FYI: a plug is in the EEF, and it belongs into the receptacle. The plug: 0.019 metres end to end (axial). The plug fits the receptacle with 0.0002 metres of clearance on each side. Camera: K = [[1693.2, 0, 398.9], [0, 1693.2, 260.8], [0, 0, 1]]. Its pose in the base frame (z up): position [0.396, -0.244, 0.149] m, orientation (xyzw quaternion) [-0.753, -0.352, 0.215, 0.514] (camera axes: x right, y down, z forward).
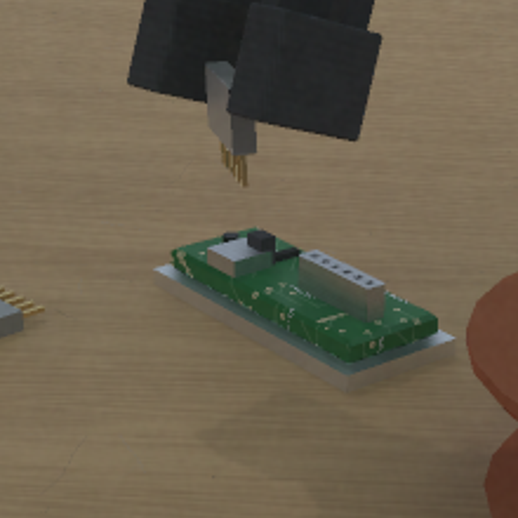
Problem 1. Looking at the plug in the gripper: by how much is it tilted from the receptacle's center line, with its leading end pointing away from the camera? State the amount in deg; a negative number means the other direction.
-3.2
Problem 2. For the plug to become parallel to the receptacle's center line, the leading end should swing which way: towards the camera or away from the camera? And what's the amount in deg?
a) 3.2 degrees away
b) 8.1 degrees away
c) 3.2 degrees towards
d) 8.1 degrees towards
a
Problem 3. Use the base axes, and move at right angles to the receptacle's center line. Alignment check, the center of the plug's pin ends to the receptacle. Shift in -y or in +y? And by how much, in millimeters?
+y, 27 mm
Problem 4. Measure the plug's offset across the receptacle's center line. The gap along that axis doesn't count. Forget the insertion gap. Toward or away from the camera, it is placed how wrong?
Too much toward the camera
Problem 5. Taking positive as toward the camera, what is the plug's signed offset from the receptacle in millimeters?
+16 mm
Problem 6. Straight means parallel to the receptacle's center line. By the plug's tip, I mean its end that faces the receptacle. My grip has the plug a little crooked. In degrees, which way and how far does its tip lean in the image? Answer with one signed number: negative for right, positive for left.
-3.7°
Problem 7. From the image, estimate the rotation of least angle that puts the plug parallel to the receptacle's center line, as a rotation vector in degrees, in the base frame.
[-1, 5, 0]
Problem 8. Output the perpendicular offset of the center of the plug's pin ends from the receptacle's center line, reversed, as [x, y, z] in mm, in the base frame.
[0.2, 26.7, 0.0]
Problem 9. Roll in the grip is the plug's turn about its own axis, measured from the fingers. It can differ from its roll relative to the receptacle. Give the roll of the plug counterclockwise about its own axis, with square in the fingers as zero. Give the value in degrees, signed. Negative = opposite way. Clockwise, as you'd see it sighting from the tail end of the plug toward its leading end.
-23.7
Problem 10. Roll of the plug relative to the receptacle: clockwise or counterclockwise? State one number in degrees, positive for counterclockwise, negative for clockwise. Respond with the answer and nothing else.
-23.7
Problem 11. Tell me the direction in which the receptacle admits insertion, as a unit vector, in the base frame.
[0.00, 0.00, -1.00]
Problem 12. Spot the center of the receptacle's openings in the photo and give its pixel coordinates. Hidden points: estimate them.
x=341, y=268
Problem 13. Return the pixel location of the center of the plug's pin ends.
x=234, y=174
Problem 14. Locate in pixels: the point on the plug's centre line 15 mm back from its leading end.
x=229, y=96
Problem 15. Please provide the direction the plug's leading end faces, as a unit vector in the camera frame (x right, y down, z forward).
[0.03, 0.94, 0.33]
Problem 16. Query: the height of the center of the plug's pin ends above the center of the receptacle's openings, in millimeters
26 mm
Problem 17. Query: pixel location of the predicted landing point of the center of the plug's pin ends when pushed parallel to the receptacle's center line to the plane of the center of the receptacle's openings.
x=234, y=299
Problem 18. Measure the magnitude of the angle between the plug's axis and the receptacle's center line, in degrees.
4.9 degrees
